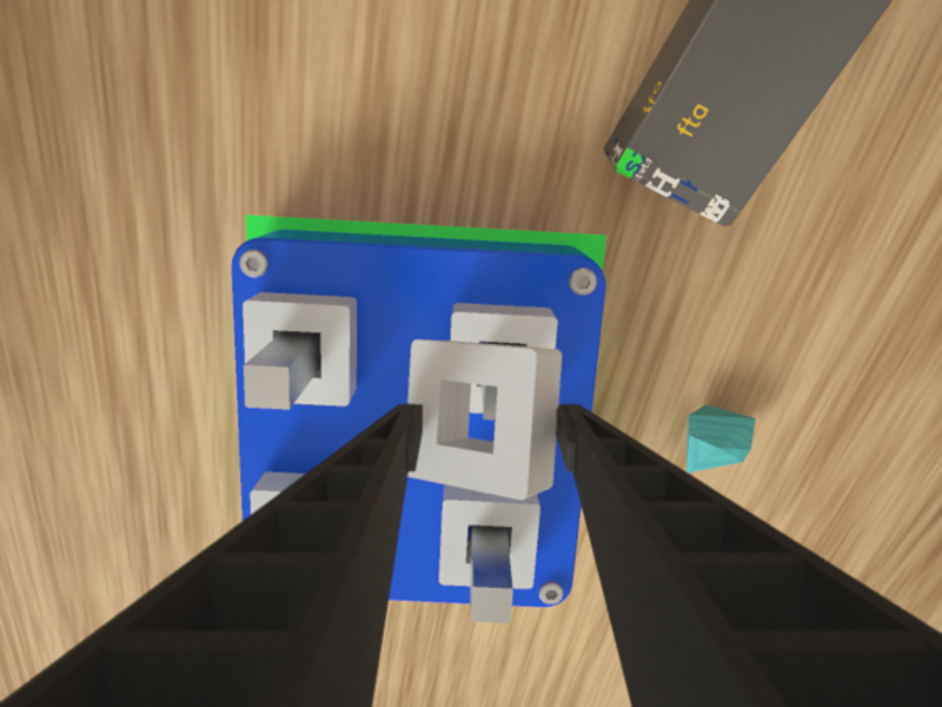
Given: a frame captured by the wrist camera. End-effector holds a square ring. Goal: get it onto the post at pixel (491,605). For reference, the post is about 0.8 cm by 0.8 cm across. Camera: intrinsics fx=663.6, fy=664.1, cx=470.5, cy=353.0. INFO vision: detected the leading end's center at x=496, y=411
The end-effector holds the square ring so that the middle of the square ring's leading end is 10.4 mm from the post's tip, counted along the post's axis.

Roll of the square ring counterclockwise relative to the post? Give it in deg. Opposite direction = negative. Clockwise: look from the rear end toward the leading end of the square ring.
3
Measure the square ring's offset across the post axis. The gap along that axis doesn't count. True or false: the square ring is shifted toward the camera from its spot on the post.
True
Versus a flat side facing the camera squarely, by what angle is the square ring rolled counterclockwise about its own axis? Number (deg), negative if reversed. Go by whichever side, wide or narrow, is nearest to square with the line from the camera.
-15
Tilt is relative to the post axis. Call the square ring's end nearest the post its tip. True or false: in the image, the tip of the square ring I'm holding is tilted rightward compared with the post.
True
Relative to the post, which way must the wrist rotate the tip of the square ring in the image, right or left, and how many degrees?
Left, 29 degrees
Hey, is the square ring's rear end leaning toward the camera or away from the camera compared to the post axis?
toward
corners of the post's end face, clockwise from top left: x=472, y=586, x=513, y=588, x=510, y=623, x=470, y=621
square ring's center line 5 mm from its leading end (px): x=481, y=413
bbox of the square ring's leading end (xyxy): [436, 340, 563, 489]
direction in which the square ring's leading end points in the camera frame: [0.51, 0.00, 0.86]
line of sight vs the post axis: 37 degrees
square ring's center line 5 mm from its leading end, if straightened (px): x=497, y=422
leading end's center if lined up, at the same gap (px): x=493, y=641
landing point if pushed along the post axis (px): x=494, y=390
